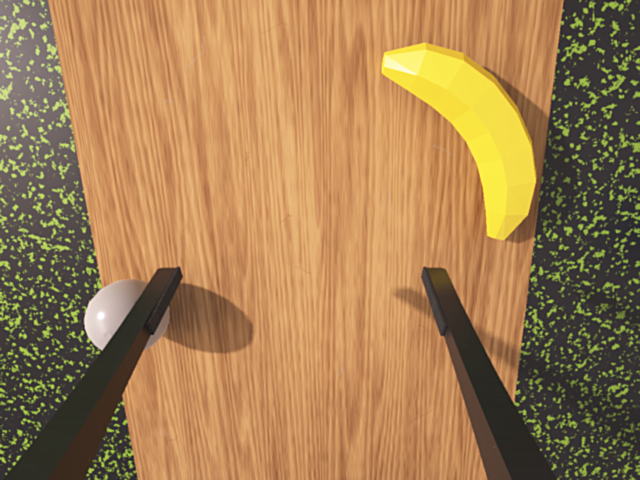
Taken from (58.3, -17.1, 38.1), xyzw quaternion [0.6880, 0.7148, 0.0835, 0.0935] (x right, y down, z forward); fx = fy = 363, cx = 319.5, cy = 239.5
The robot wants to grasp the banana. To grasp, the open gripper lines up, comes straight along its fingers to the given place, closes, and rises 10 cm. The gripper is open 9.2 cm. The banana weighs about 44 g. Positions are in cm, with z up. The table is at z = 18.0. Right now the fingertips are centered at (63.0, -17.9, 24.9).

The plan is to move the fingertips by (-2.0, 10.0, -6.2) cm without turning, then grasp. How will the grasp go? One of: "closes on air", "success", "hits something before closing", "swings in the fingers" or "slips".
success
